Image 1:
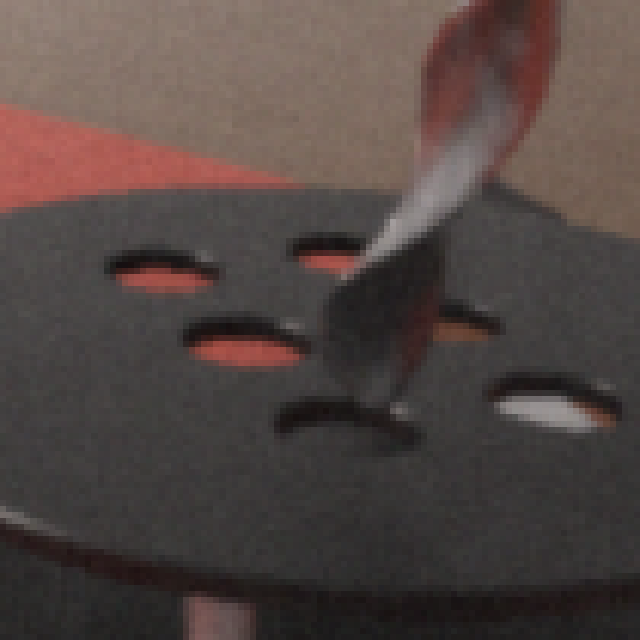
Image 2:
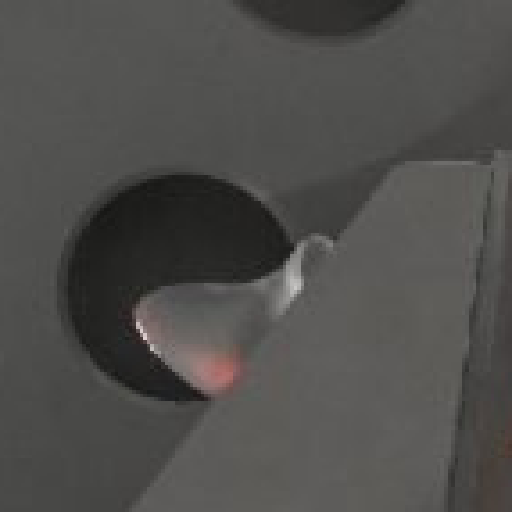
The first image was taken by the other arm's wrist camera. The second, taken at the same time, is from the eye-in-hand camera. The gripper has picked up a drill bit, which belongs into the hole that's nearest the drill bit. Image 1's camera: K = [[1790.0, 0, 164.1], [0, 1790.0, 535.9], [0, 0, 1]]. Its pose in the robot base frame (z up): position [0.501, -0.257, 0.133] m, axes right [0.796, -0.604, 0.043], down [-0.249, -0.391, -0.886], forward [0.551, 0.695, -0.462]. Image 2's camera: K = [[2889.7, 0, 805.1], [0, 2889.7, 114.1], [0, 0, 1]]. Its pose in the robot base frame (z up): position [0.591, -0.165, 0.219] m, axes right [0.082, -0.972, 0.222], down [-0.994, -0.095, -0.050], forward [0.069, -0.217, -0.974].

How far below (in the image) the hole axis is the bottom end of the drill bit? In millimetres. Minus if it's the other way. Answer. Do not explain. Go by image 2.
1.7
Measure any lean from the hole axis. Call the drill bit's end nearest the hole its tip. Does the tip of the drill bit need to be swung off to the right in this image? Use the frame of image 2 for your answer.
Yes.
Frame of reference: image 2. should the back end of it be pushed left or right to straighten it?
left
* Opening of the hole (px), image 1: [348, 425]
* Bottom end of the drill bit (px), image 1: [354, 376]
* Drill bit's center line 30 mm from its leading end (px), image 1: [512, 13]
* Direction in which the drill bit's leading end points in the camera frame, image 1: [-0.26, 0.71, 0.66]
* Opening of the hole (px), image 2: [184, 287]
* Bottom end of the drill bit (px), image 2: [218, 324]
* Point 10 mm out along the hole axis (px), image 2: [187, 289]
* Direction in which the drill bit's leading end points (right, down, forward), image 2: [-0.54, 0.04, 0.84]
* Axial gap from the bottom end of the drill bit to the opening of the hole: 5.0 mm
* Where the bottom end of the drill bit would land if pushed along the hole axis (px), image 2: [216, 322]
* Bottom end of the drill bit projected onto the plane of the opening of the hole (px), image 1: [348, 437]
